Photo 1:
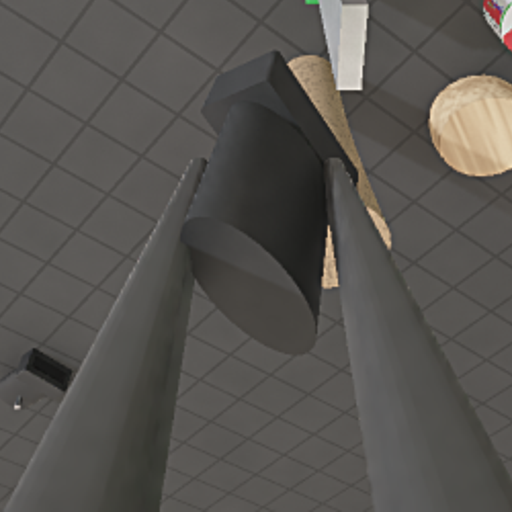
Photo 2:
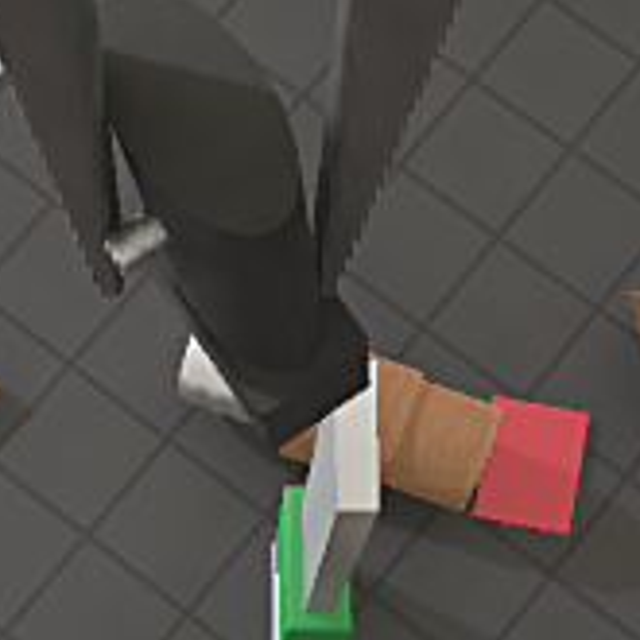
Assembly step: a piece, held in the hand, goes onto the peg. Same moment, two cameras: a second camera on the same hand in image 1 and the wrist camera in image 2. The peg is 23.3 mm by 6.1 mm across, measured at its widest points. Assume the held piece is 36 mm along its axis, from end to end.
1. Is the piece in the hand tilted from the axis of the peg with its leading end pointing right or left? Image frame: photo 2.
right
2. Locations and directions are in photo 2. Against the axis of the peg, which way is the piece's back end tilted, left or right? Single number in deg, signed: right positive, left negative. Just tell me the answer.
-10
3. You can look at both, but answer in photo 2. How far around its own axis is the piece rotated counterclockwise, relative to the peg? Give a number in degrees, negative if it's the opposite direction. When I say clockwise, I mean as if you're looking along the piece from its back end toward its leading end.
32
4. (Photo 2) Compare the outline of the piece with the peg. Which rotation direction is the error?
Counterclockwise
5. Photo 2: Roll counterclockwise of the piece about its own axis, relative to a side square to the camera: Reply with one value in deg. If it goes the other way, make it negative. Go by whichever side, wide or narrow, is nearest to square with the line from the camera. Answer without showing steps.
17
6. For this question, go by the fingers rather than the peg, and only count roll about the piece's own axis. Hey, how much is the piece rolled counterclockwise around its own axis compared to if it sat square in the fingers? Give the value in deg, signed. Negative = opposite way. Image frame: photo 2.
32
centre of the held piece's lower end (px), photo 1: (288, 126)
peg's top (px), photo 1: (351, 49)
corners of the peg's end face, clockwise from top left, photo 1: (342, 5), (368, 5), (360, 89), (336, 89)
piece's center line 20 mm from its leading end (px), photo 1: (270, 201)
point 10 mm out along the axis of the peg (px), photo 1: (357, 70)
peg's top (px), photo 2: (356, 434)
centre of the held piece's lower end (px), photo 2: (253, 318)
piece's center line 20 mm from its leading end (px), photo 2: (224, 219)
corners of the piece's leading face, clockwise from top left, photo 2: (137, 255), (233, 188), (375, 385), (273, 453)
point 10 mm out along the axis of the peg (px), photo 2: (365, 404)
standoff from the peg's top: 31.7 mm
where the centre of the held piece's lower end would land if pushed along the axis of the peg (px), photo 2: (246, 430)
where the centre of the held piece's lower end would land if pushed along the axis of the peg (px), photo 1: (284, 46)
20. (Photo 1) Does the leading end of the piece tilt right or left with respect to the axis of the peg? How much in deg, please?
10° right
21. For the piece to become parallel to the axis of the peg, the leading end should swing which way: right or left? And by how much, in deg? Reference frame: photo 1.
10° left
